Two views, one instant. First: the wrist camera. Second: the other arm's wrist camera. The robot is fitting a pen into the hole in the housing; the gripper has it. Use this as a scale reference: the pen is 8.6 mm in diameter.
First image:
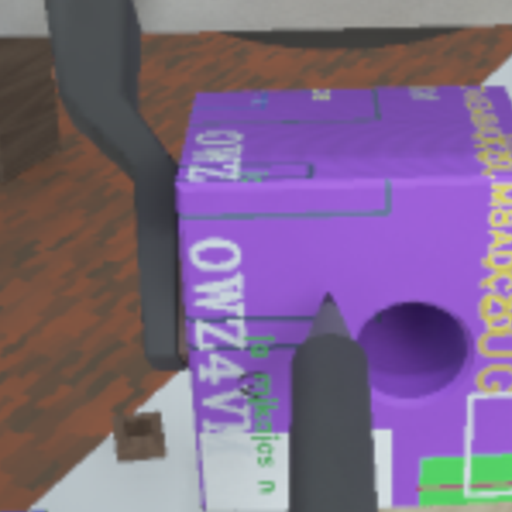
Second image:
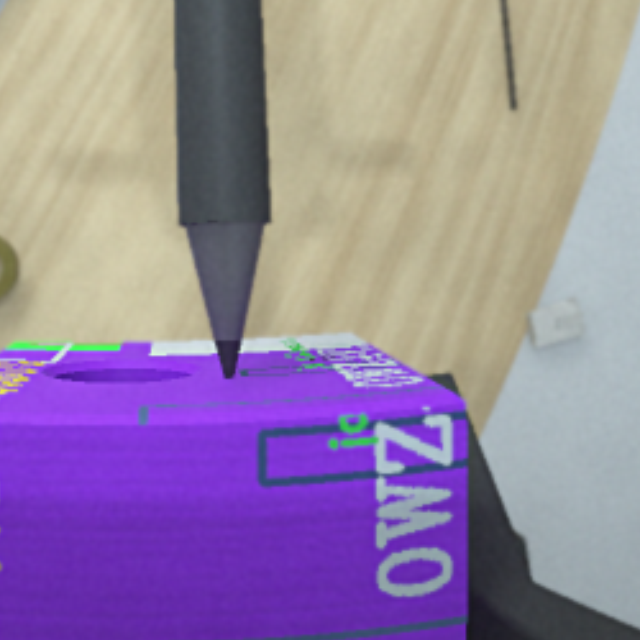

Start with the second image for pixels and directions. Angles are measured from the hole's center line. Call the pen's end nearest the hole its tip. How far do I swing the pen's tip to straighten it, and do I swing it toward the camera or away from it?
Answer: 4°, away from the camera
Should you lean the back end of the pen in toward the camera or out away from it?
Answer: toward
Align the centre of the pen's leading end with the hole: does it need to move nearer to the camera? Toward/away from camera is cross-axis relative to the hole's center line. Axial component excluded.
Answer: no
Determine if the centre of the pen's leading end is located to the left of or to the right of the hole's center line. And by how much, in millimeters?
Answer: right, 10.0 mm
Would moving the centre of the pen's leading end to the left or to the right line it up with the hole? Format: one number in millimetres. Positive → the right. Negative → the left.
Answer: -10.0
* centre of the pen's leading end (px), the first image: [328, 295]
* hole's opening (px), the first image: [411, 355]
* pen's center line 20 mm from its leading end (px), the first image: [330, 397]
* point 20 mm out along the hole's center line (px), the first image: [424, 449]
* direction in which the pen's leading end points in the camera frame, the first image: [-0.01, -0.37, 0.93]
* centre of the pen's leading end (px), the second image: [229, 377]
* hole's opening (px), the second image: [122, 370]
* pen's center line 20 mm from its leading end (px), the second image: [223, 163]
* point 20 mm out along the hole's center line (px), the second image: [117, 174]
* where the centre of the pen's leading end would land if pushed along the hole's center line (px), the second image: [229, 382]
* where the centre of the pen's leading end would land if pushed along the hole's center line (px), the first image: [328, 293]
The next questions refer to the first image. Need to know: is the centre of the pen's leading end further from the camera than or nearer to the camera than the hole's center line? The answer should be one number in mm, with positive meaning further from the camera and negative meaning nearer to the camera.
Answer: -9.8
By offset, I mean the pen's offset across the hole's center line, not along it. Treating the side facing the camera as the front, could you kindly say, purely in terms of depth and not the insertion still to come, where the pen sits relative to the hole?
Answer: In front of it
